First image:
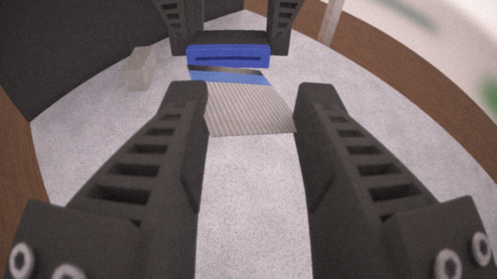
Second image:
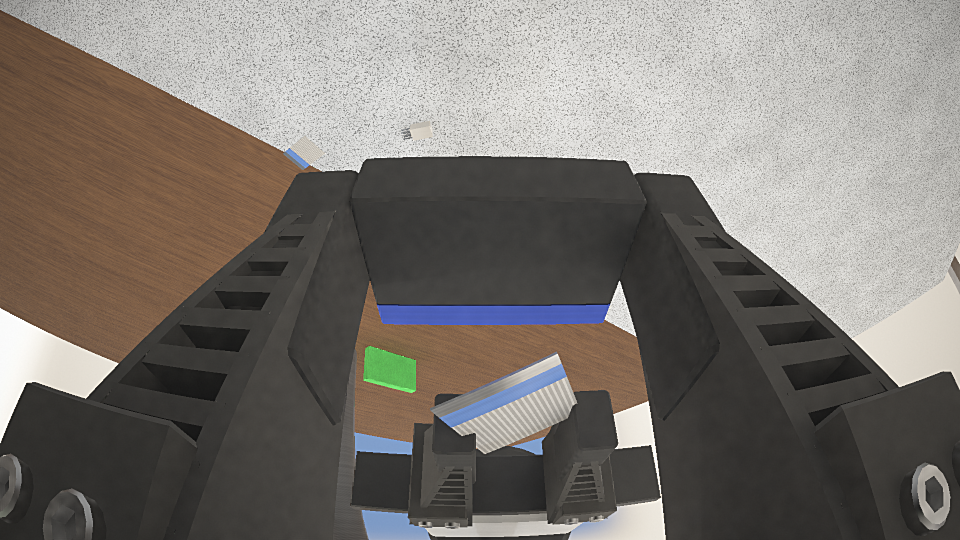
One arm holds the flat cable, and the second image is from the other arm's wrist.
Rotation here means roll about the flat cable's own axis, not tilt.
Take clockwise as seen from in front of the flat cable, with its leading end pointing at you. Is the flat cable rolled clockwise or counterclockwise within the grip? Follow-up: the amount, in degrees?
17 degrees counterclockwise
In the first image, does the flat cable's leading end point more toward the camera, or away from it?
Away
